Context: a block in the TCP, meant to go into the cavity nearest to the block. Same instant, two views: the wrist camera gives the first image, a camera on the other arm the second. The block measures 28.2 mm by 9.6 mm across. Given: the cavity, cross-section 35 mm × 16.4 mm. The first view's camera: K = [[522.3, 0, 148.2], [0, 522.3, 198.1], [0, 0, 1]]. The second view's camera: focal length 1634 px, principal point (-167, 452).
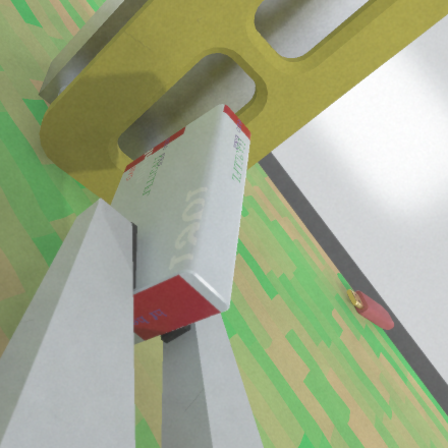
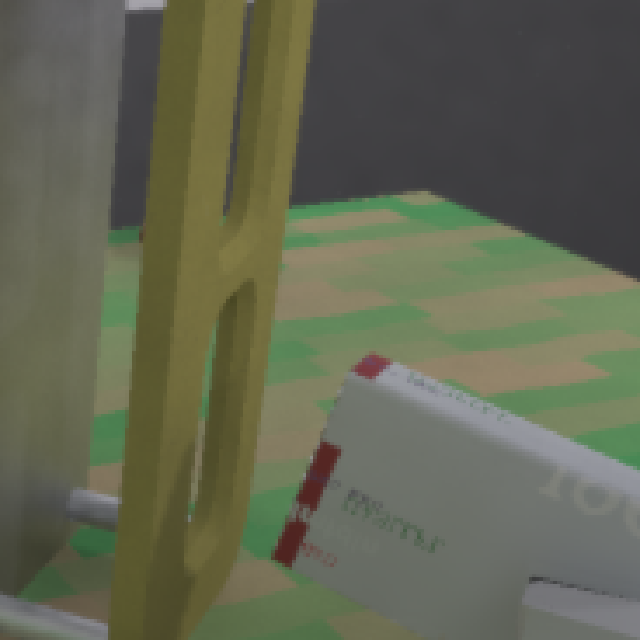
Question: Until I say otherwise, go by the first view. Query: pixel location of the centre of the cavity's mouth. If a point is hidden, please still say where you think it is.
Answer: (185, 124)
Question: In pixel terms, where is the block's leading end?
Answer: (184, 151)
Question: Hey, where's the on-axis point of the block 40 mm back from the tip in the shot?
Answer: (142, 303)
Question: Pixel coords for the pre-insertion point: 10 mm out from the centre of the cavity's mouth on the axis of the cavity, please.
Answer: (187, 146)
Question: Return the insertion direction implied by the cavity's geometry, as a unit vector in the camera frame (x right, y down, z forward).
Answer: [0.00, -0.59, 0.81]
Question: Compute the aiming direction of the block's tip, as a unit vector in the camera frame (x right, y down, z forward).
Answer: [0.21, -0.65, 0.73]
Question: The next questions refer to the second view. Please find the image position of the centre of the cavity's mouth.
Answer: (220, 431)
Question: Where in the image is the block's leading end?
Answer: (319, 457)
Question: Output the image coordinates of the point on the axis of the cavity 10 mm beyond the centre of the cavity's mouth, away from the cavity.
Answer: (297, 448)
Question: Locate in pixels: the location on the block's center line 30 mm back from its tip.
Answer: (553, 569)
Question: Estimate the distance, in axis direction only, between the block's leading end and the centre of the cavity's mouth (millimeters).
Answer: 13.1 mm
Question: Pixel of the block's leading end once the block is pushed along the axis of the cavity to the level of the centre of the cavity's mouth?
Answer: (218, 434)
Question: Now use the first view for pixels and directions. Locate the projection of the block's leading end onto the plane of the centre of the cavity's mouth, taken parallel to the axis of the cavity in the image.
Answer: (181, 122)
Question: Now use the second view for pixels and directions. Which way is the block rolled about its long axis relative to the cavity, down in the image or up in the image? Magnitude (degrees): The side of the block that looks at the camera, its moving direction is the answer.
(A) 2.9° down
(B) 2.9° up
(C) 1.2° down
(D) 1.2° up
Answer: B
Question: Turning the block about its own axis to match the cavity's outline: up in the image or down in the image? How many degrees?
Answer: down, 2.9°
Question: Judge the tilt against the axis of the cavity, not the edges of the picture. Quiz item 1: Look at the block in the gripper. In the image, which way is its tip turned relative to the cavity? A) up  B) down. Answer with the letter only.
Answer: A
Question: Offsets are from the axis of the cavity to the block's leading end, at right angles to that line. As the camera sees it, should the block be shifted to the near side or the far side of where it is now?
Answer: the far side
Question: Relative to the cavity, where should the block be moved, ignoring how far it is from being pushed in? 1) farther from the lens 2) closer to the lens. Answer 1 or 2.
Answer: 1
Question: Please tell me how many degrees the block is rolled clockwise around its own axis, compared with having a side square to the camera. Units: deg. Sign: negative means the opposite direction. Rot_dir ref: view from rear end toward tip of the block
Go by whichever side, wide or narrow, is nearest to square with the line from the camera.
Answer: -24.9
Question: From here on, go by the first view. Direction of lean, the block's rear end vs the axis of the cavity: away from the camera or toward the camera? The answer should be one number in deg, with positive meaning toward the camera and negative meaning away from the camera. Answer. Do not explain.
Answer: -3.4
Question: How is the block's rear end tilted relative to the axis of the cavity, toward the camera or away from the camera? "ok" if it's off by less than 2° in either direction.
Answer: away
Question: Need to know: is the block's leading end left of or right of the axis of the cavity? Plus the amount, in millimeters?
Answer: left, 0.7 mm
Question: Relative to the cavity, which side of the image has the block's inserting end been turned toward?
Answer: Right
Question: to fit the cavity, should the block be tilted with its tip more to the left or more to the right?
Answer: left
